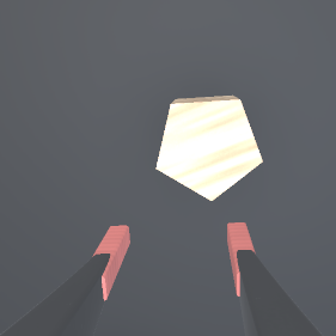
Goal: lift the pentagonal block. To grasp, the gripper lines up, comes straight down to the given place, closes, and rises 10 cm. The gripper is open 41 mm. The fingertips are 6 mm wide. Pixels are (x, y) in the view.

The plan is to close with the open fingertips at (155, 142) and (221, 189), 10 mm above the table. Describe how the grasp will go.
It's held firmly, and lifts cleanly.
